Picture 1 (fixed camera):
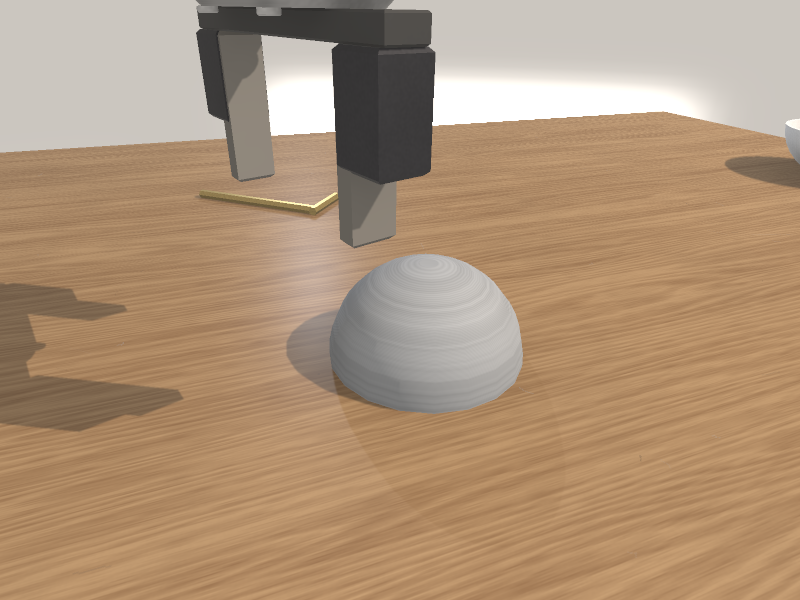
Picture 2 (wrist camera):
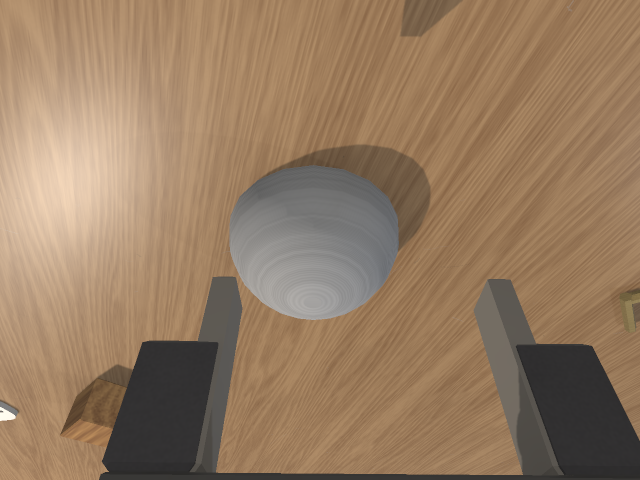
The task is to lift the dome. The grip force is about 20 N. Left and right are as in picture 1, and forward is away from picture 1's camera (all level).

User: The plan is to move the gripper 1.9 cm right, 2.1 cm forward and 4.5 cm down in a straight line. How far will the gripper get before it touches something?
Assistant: About 3.7 cm
